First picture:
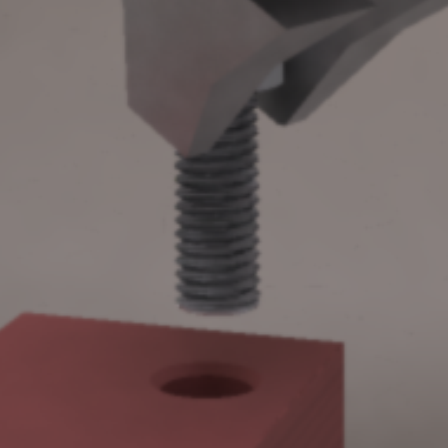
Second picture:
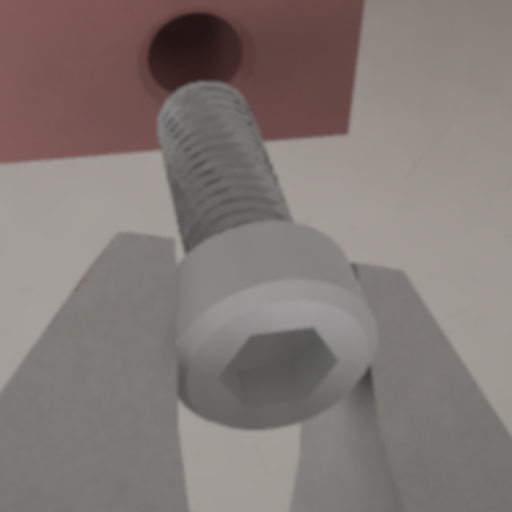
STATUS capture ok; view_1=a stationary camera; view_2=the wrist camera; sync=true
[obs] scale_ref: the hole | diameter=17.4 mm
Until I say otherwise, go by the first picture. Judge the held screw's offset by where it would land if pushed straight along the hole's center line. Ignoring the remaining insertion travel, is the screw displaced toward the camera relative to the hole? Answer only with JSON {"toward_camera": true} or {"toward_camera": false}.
{"toward_camera": true}
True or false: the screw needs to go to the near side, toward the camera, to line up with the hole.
False
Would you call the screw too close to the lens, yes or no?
Yes
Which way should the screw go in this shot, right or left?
It should go left.
